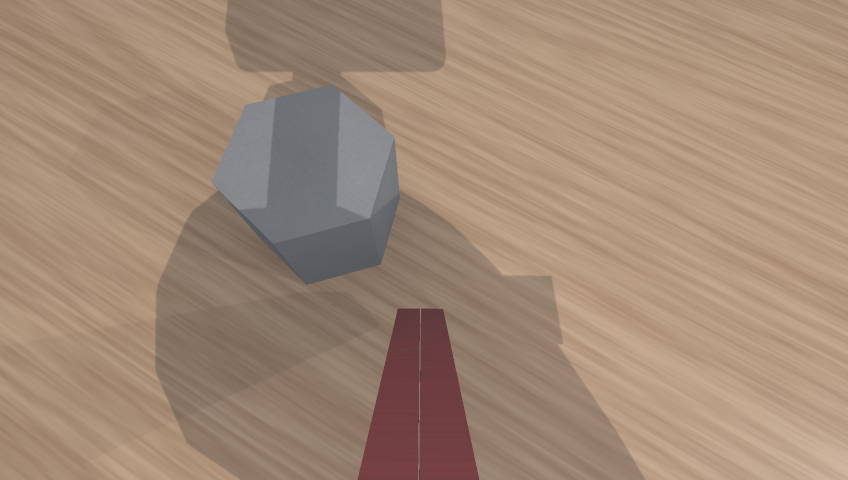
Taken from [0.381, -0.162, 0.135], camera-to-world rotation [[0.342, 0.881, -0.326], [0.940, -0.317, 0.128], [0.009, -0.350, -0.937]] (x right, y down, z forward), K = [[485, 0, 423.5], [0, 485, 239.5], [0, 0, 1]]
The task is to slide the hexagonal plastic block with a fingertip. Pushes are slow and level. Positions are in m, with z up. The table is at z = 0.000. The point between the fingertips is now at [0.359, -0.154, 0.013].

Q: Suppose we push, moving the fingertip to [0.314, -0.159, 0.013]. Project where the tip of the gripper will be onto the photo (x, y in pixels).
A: [347, 177]

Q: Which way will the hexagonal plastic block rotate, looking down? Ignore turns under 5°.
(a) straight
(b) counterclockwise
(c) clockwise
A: b

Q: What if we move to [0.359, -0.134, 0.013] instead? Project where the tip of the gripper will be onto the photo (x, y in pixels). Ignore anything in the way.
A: [493, 294]

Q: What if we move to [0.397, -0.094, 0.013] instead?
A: [705, 382]

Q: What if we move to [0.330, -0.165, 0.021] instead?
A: [339, 220]

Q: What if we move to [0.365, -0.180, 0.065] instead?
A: [261, 349]
